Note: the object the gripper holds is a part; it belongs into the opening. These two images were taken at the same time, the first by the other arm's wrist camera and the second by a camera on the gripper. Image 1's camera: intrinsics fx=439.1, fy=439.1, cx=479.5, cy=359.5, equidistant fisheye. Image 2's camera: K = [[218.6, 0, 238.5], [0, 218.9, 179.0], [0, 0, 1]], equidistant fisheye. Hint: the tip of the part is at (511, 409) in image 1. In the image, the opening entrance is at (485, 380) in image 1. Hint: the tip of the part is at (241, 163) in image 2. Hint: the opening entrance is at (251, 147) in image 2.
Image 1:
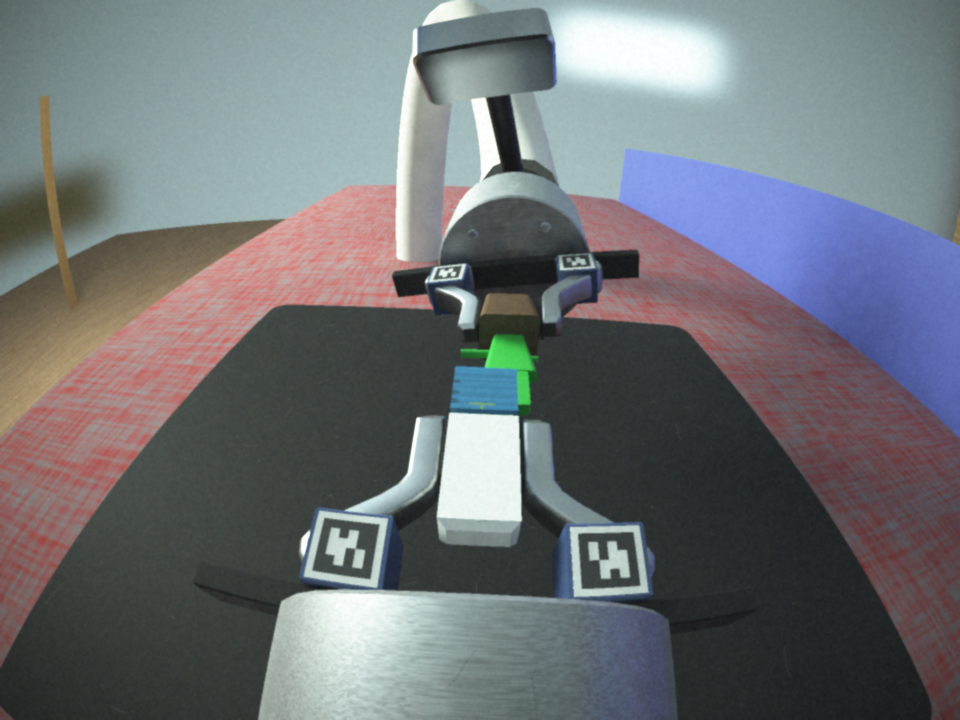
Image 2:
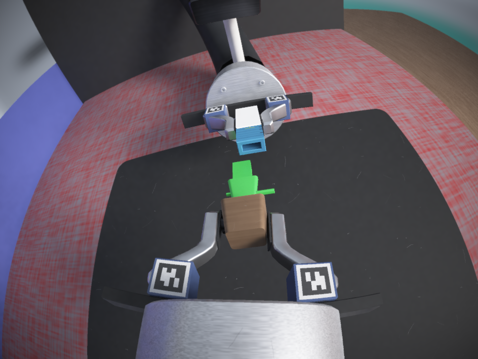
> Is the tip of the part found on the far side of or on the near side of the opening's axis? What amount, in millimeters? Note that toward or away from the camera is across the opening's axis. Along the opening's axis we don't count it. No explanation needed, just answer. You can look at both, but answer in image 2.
Far side, 12 mm
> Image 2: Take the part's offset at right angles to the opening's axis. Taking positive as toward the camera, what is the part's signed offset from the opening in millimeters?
-12 mm
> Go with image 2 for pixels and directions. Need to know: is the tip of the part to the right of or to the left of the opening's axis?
Left
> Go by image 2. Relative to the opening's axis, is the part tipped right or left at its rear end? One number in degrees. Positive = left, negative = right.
-0.5
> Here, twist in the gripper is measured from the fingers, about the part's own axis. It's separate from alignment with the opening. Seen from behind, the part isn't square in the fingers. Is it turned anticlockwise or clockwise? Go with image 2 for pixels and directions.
anticlockwise
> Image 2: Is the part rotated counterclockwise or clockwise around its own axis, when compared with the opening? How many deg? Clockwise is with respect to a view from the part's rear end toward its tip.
Clockwise, 0.9 degrees
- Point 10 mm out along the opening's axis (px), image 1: (486, 358)
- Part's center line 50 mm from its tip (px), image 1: (508, 320)
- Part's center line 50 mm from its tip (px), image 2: (246, 228)
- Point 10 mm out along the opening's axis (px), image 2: (252, 156)
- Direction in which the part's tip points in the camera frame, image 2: [-0.03, -0.69, 0.73]
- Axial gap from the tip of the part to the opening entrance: 0 mm
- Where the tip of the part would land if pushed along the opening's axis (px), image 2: (241, 163)
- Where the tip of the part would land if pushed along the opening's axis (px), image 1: (511, 410)
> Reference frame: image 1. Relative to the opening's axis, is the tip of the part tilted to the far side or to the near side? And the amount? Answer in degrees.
Near side, 0.7 degrees
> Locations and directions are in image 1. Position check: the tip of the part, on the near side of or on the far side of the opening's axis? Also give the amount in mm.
Far side, 12 mm
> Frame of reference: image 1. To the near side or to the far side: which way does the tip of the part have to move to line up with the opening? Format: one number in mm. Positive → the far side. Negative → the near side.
-12
